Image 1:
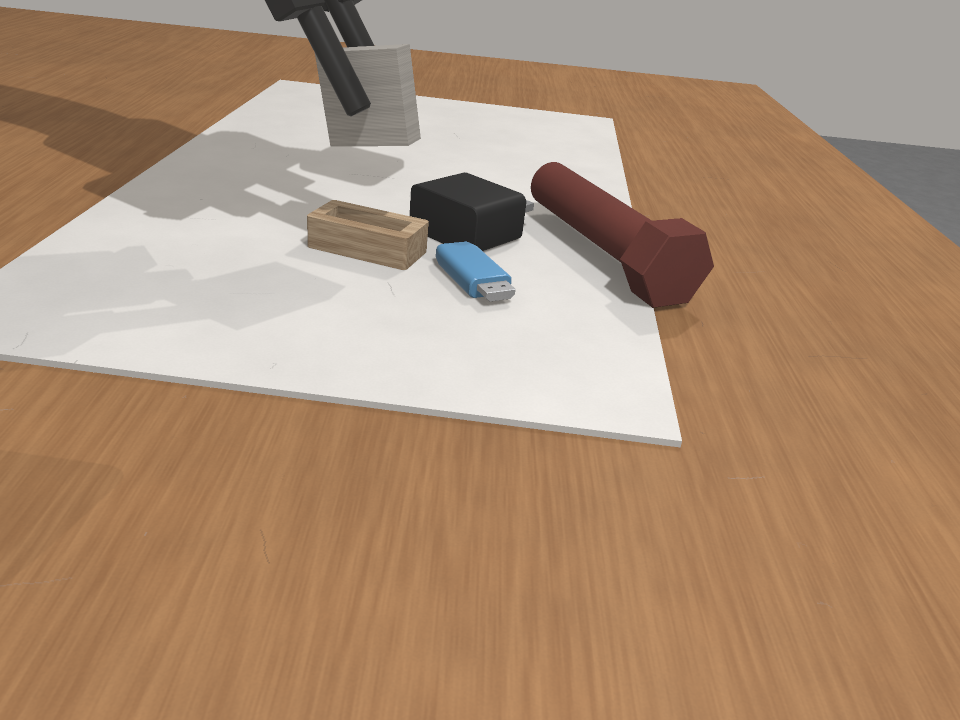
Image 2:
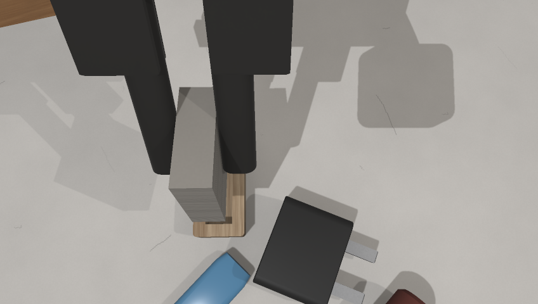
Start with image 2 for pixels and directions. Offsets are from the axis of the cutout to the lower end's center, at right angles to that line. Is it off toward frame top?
No

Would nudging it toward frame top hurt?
No

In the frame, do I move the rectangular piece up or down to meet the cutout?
up

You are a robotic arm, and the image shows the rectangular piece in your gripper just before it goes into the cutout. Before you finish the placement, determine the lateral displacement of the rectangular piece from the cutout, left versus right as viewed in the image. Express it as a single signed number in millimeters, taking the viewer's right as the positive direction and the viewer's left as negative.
+1 mm

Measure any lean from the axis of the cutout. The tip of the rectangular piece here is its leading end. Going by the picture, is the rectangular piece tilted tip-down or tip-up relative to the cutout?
tip-down
